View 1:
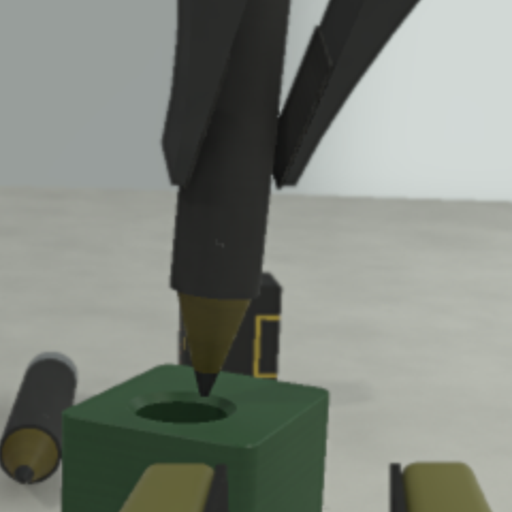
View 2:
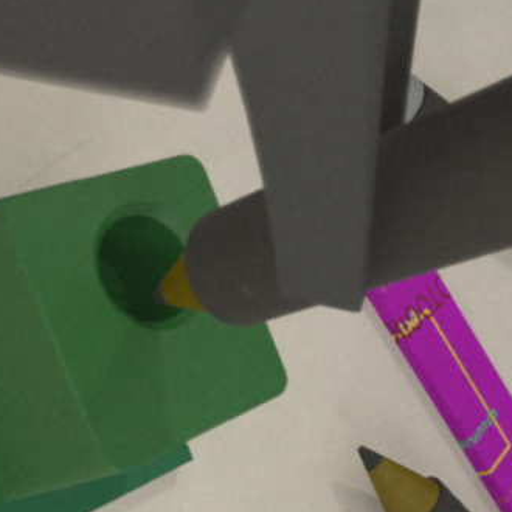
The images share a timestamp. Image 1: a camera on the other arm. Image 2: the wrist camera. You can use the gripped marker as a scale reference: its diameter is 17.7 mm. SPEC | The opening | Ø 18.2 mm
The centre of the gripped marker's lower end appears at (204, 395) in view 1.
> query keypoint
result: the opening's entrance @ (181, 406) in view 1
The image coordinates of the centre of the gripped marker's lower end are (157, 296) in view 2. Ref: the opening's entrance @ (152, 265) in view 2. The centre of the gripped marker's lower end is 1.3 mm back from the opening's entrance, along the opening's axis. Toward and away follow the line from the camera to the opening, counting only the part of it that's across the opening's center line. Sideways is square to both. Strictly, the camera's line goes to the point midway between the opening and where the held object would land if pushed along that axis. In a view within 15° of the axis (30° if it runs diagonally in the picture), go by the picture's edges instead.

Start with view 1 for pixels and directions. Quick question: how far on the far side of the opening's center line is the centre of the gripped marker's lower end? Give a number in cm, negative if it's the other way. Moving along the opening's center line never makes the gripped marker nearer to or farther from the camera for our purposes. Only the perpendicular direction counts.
+0.35

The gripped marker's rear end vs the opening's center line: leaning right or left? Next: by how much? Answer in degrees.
right, 3°

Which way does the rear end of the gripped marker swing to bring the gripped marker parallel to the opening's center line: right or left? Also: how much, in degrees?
left, 3°

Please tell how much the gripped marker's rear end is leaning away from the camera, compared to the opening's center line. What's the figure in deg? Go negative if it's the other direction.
+1

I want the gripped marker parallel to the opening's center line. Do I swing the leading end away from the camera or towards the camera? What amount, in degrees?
away, 1°

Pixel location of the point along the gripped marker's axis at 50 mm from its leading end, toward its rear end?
(228, 144)

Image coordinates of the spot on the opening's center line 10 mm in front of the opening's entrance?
(183, 357)

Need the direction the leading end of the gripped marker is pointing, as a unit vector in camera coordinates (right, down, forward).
[-0.12, 0.97, 0.23]

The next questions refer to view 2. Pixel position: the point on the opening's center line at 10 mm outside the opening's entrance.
(187, 248)

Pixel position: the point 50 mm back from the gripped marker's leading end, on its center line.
(368, 217)

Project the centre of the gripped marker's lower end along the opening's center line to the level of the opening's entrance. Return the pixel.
(153, 298)

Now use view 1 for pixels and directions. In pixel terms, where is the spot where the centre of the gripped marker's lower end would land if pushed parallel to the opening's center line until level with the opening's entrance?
(203, 402)
